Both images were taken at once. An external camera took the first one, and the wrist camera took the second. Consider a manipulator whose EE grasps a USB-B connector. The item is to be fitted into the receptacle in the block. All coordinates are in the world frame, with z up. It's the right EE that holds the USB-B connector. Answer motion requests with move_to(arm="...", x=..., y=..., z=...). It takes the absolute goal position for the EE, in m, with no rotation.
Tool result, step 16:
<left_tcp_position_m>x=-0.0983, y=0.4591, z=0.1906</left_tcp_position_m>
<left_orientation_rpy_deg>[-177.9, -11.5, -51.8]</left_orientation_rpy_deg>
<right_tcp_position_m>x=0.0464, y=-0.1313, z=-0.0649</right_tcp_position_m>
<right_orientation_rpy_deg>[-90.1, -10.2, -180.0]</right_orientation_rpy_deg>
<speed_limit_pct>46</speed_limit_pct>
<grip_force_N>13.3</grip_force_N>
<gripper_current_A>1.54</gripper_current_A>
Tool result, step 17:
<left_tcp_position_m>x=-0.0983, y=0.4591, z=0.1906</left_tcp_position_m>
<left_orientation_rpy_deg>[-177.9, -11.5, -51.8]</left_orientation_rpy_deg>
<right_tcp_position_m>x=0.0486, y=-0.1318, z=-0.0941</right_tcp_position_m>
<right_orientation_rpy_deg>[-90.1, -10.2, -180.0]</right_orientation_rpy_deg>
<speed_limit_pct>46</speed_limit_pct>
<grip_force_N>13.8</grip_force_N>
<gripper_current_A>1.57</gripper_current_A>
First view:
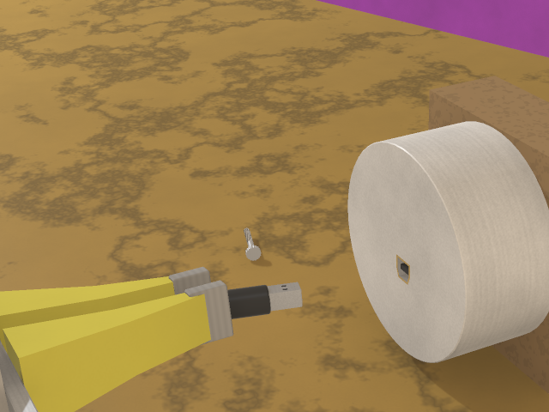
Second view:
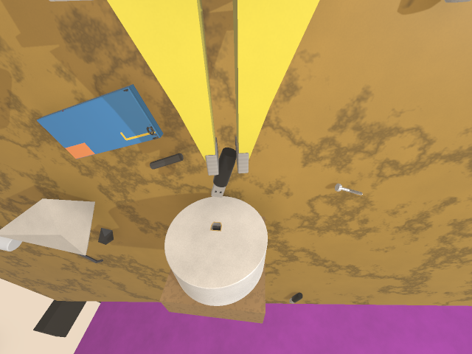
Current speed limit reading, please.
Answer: 46%
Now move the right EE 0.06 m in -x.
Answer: move_to(arm="right", x=-0.0114, y=-0.1318, z=-0.0941)
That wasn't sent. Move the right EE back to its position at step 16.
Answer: move_to(arm="right", x=0.0464, y=-0.1313, z=-0.0649)
